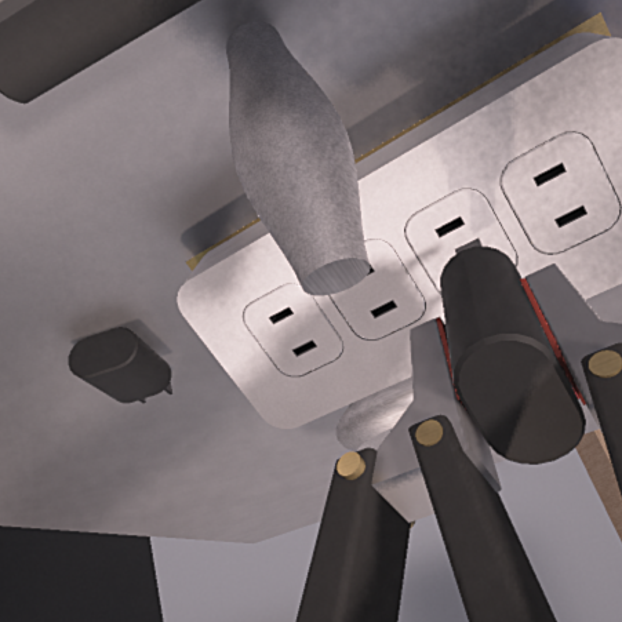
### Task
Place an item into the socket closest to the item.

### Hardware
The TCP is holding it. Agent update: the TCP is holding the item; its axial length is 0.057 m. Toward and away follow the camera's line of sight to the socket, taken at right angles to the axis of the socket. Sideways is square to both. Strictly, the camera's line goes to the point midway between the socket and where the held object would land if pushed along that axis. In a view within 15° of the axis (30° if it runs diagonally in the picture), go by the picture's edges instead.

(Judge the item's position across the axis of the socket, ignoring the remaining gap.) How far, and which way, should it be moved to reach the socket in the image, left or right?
3.1 mm left
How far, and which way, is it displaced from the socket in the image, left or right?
3.1 mm right
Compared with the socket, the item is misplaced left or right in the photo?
Right
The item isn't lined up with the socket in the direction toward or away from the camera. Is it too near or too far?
Too far
